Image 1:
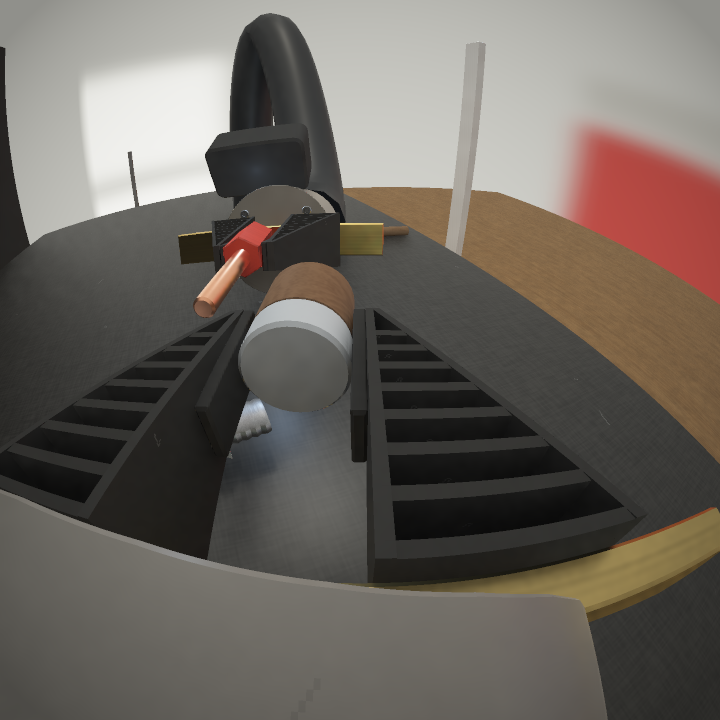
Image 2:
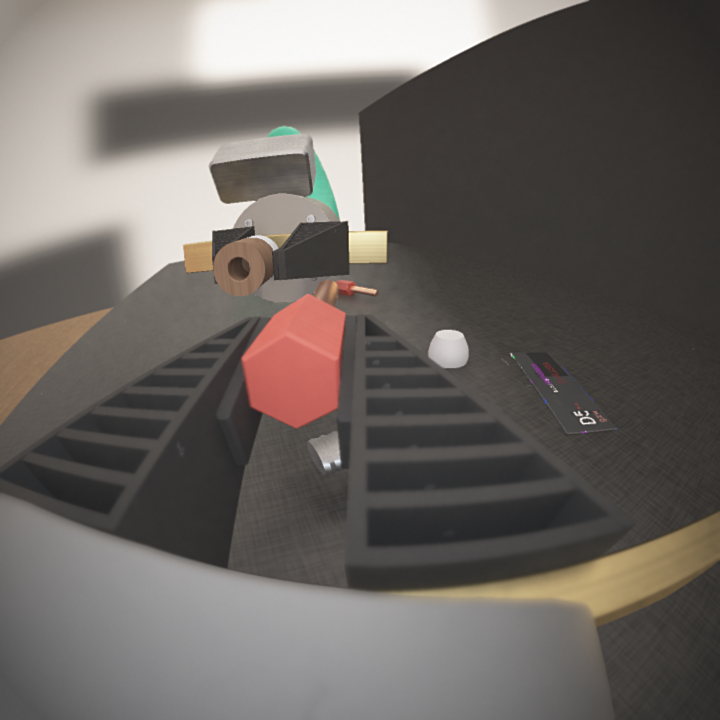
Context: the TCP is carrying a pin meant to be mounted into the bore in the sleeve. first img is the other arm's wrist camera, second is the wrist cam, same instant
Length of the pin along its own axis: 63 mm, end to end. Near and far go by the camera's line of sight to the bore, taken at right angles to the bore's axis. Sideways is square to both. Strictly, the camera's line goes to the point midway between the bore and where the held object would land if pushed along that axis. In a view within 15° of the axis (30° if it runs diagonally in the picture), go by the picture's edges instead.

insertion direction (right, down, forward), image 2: [0.01, -0.42, 0.91]
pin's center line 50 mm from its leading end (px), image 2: (303, 352)
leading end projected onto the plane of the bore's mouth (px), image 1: (188, 328)
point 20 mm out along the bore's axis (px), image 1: (319, 269)
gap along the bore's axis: 11 mm
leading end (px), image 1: (203, 308)
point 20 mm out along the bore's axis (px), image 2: (216, 281)
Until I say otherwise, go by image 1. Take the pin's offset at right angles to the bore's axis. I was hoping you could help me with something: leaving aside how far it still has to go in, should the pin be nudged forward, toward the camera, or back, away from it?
forward
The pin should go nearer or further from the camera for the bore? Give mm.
Nearer, 24 mm.
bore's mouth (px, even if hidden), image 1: (311, 302)
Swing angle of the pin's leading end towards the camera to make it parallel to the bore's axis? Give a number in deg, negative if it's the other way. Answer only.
0
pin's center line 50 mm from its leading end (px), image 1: (249, 248)
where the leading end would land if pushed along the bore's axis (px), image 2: (331, 283)
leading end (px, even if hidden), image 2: (328, 290)
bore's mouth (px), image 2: (238, 269)
